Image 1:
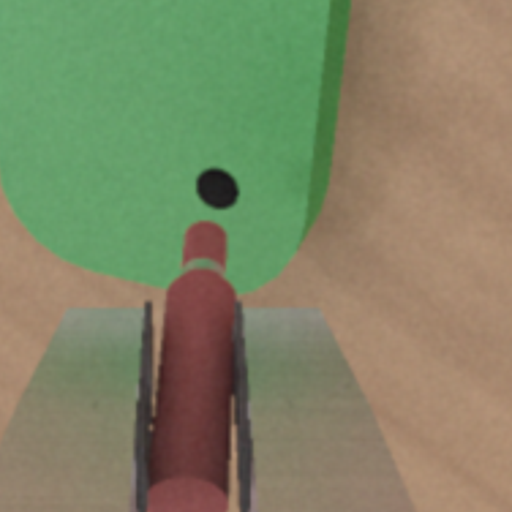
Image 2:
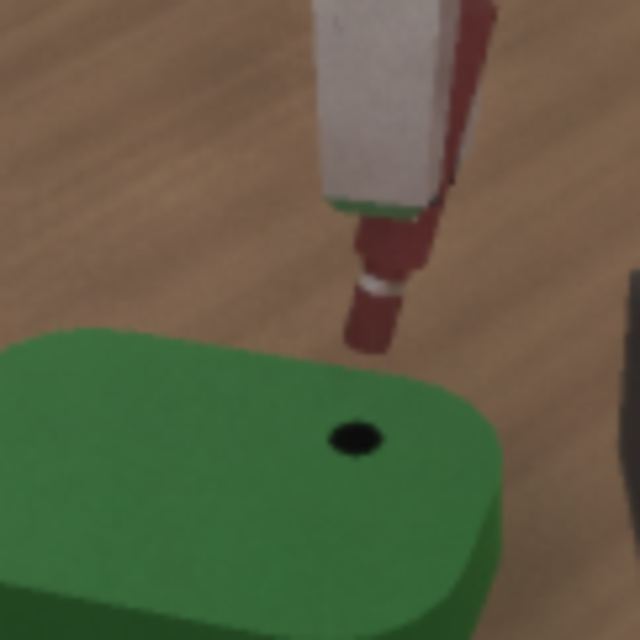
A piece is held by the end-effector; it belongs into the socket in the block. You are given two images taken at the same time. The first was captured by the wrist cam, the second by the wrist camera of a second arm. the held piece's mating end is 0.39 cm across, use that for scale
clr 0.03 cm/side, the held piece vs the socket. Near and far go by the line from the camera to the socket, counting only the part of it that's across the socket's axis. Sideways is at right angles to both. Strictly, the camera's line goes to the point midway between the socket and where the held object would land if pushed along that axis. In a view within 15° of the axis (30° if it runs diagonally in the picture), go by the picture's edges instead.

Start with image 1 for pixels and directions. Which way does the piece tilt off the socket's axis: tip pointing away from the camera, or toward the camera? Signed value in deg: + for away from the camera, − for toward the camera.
-1
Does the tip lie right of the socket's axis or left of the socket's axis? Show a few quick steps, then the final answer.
Tip at x=205, y=236, socket at x=217, y=189
Gap along the axis ≈ 8.4 mm
Pushed straight in, it lands at x=235, y=197
Its miss has a component of 19.5 px right
Scale that way ≈ 10.52 px/mm
Offset = 19.5 / 10.52 = 1.9 mm
Answer: right
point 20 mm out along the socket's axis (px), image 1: x=137, y=289
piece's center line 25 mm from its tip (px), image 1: x=190, y=454
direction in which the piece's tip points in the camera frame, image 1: [0.05, -0.66, 0.75]
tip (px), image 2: x=365, y=344
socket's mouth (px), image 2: x=355, y=438
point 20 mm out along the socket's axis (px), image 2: x=348, y=238
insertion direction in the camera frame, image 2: [0.05, 0.82, 0.56]
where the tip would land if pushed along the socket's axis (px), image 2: x=368, y=425
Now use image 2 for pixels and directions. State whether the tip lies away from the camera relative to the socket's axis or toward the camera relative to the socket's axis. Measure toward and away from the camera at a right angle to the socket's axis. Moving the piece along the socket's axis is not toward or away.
away
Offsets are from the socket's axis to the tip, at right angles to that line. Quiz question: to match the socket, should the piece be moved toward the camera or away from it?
Toward it
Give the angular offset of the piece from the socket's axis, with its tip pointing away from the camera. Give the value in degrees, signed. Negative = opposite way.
-13
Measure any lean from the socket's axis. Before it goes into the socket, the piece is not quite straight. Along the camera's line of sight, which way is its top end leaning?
Away from the camera
